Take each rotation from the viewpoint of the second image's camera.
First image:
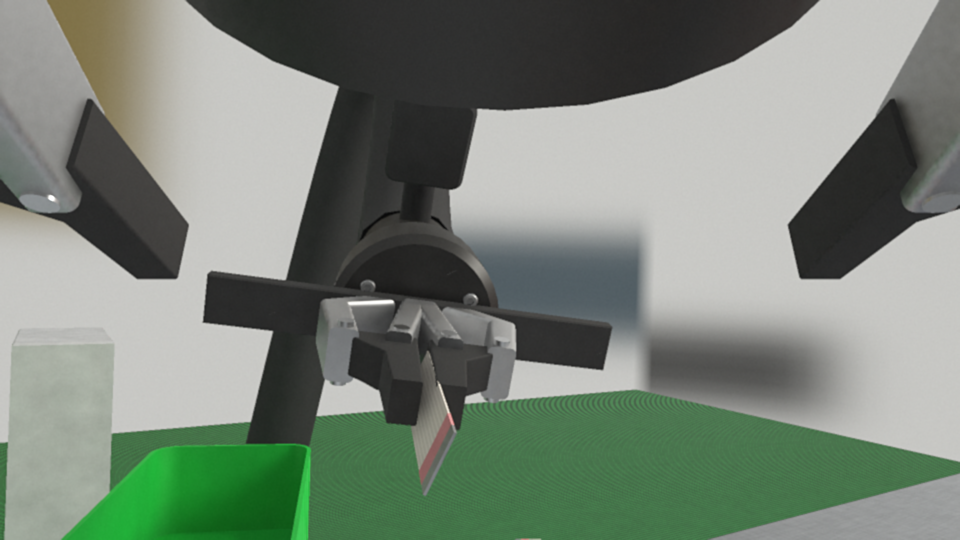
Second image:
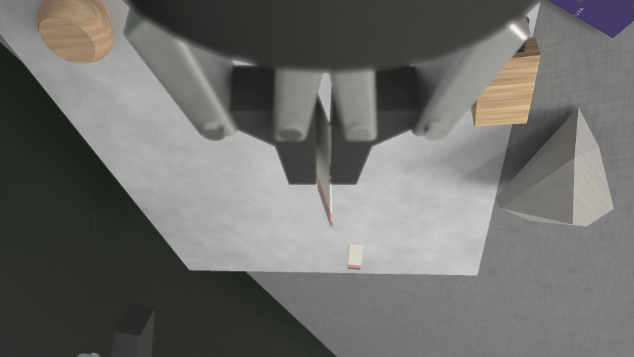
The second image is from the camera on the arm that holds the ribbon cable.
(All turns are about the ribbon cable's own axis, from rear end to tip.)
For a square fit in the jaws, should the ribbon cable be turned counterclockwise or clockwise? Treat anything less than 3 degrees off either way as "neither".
clockwise
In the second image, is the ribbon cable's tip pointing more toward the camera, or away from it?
away
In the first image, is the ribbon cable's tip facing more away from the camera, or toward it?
toward
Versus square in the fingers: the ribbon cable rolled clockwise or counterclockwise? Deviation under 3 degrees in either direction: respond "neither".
counterclockwise
